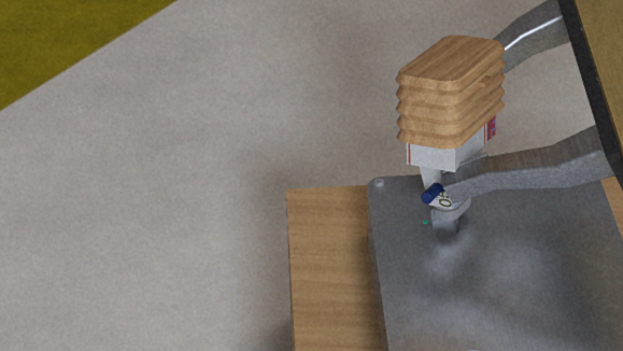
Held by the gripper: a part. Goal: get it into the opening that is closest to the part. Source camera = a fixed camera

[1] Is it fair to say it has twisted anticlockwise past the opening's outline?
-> No

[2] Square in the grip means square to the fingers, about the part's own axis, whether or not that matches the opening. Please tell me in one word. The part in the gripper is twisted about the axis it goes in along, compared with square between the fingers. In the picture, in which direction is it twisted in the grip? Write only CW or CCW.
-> CW

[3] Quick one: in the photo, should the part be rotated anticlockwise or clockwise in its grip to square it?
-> It should be rotated anticlockwise in its grip.

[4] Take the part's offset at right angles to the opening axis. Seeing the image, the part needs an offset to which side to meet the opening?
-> The left

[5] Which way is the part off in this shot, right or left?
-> It's off to the right.

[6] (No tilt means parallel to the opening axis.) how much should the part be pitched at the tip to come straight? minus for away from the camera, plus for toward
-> -8.8°

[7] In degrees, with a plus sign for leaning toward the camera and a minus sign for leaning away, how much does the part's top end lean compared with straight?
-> -8.8°
